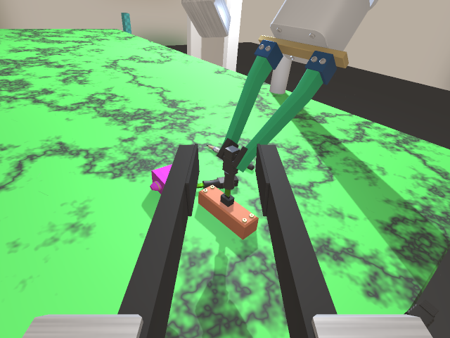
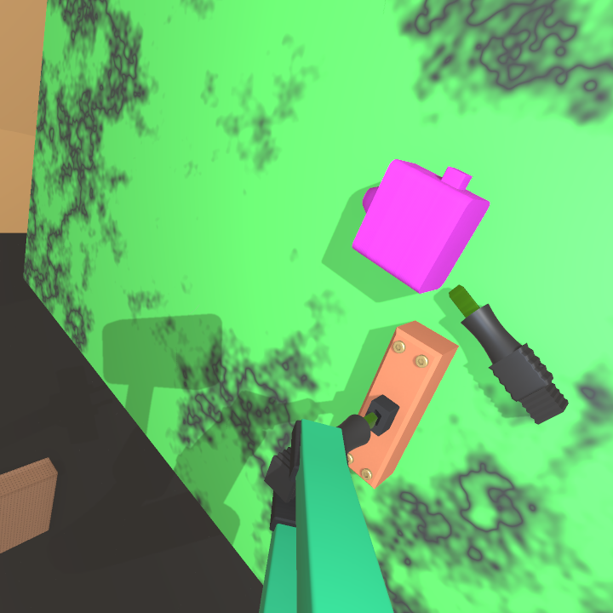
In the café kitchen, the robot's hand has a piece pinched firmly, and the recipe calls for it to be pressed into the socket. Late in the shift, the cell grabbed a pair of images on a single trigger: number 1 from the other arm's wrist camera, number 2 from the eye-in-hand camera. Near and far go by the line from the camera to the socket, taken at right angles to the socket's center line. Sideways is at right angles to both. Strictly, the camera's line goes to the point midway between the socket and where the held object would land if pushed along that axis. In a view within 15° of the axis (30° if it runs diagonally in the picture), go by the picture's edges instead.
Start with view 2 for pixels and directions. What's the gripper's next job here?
It's lined up and straight, so slide it straight in.
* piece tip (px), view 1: (227,195)
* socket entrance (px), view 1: (227,196)
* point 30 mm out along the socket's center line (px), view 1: (229,172)
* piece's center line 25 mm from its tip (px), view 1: (229,175)
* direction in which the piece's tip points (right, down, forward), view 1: [-0.08, 0.83, 0.55]
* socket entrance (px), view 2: (375,418)
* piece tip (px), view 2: (373,419)
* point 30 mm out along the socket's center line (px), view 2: (330,447)
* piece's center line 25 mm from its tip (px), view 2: (336,443)
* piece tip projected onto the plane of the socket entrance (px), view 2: (375,418)
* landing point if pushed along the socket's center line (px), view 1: (227,196)
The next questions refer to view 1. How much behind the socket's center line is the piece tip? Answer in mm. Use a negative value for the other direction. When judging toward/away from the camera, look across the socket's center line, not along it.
0
